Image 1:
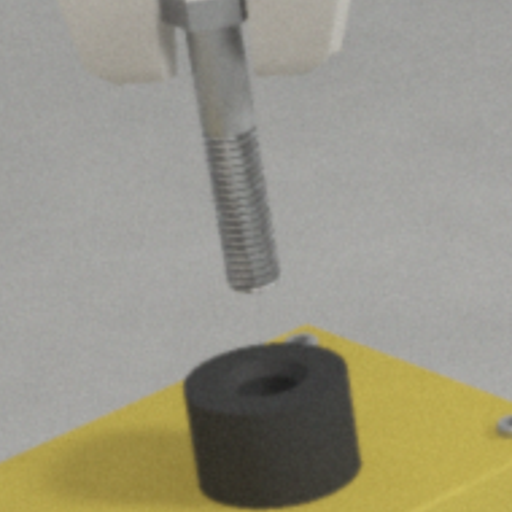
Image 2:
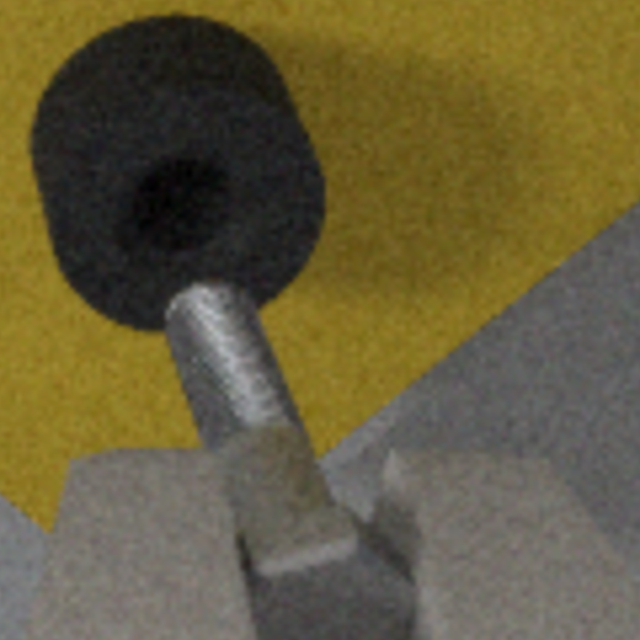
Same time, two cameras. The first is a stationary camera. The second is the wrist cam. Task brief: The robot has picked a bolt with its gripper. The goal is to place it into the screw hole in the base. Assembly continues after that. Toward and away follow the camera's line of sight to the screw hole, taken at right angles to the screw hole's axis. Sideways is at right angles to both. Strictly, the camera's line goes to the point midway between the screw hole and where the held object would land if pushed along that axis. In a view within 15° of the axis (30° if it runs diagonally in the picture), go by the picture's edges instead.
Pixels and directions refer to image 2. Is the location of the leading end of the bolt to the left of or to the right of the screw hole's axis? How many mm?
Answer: left, 1 mm
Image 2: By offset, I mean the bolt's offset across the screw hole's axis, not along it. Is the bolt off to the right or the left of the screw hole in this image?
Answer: The left
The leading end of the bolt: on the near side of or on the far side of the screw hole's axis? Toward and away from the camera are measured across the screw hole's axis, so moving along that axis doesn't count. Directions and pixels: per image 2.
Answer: far side
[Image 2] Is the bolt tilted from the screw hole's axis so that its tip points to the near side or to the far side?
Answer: far side
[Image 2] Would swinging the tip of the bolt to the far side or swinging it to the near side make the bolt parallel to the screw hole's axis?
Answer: near side
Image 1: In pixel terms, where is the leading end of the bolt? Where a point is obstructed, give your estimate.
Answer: [254, 281]
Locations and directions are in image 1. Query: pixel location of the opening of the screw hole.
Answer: [265, 377]
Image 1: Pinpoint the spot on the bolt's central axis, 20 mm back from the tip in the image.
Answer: [226, 113]
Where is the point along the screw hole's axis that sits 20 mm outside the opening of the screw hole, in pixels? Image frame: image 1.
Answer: [239, 209]
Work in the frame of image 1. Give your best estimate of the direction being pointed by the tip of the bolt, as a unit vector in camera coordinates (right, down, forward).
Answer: [0.05, 0.84, 0.54]
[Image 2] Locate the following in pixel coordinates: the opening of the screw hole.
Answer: [187, 214]
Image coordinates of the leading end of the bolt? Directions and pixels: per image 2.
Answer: [209, 320]
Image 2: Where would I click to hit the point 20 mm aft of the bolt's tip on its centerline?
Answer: [268, 478]
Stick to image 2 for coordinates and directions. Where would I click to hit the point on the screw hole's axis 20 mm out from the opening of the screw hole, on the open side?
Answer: [239, 368]
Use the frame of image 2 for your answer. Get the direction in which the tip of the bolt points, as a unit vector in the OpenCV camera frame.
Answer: [0.00, -0.51, 0.86]
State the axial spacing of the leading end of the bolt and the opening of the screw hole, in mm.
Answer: 11 mm
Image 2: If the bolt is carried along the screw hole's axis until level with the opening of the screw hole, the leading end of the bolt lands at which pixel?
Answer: [183, 241]
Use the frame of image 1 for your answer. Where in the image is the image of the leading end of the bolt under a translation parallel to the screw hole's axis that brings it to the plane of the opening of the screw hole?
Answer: [268, 369]
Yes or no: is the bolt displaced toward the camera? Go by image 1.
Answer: No
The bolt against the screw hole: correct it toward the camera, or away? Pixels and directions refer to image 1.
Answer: toward the camera
